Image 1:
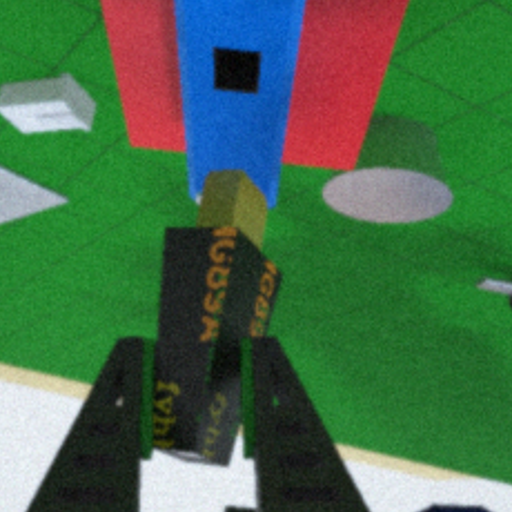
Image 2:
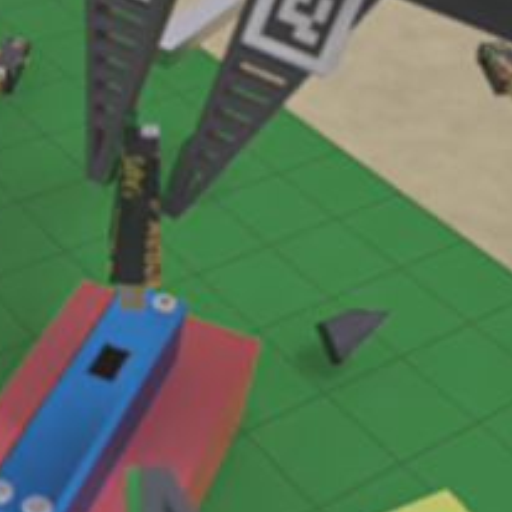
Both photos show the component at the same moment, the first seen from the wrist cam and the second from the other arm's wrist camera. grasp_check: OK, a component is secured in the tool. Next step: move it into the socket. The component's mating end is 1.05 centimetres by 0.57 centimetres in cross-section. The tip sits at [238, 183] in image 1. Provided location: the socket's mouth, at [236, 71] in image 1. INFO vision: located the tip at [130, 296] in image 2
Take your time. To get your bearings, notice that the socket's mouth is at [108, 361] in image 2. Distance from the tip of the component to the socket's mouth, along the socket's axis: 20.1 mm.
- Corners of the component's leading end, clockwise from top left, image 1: [211, 170], [242, 168], [265, 196], [235, 197]
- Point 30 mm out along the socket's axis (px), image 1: [212, 249]
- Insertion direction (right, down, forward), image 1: [0.13, -0.94, 0.31]
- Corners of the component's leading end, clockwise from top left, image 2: [119, 283], [141, 283], [142, 310], [120, 309]
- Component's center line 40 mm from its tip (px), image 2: [142, 143]
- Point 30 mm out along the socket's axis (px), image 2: [120, 264]
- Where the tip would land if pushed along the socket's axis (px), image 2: [122, 360]
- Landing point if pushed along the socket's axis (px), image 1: [254, 65]

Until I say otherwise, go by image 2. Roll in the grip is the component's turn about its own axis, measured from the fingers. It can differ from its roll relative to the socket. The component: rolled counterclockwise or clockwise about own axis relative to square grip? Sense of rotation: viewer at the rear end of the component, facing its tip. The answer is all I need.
Counterclockwise

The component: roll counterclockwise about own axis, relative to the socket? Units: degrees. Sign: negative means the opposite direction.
24

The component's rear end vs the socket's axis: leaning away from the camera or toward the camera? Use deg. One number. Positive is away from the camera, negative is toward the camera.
0

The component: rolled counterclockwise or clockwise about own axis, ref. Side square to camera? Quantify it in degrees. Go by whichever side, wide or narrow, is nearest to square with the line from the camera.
Counterclockwise, 4 degrees

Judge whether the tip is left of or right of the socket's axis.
Right

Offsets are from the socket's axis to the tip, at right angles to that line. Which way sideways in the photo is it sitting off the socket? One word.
right

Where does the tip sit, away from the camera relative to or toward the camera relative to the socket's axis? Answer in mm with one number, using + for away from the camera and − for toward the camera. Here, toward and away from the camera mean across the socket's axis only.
1.2

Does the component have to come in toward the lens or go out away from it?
in

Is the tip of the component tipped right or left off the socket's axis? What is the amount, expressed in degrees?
Right, 3 degrees

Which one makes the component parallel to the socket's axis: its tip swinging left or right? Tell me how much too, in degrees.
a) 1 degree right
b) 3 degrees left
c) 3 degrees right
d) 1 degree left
b

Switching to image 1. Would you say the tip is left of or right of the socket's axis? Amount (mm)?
Right, 2.6 mm

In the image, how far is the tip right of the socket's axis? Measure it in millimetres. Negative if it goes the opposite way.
2.6
